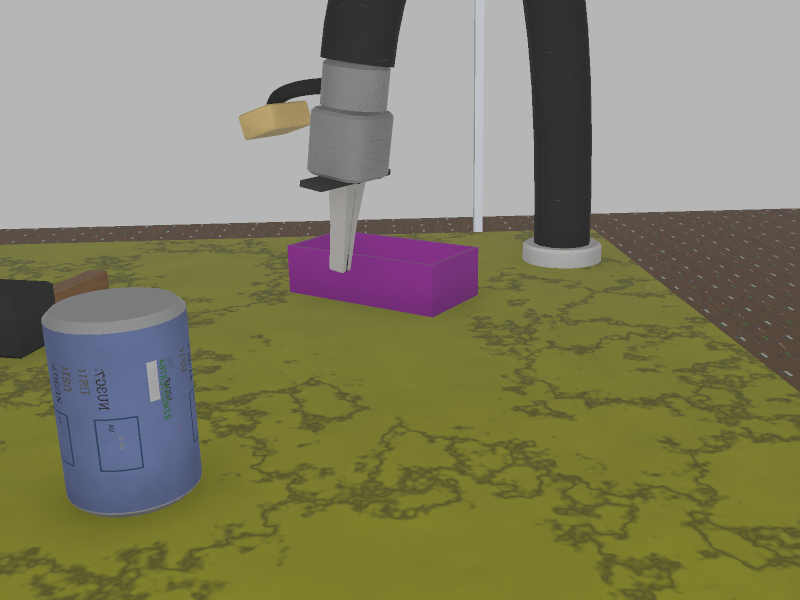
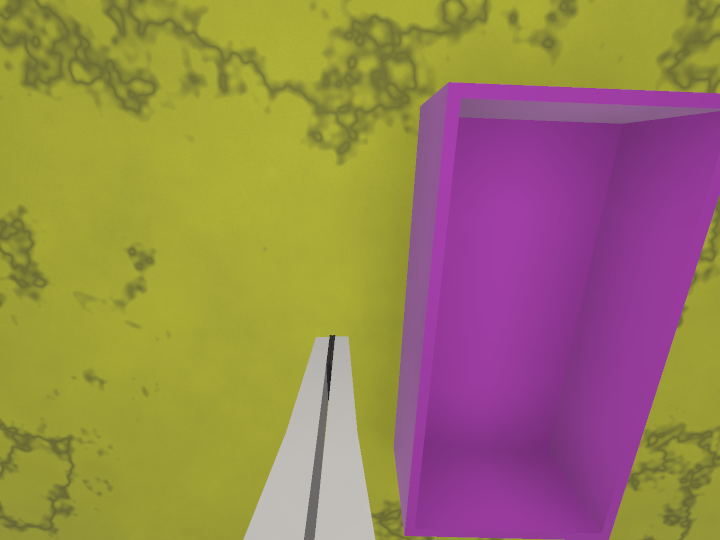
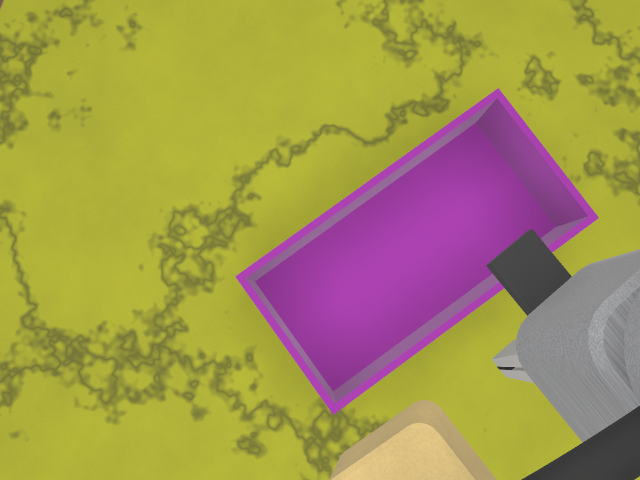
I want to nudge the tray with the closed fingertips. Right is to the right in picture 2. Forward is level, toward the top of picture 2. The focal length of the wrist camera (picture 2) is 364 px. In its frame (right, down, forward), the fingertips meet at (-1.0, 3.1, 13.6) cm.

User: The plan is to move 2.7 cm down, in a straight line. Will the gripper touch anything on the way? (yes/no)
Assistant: no

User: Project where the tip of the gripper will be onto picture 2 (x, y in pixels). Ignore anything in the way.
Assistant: (337, 320)
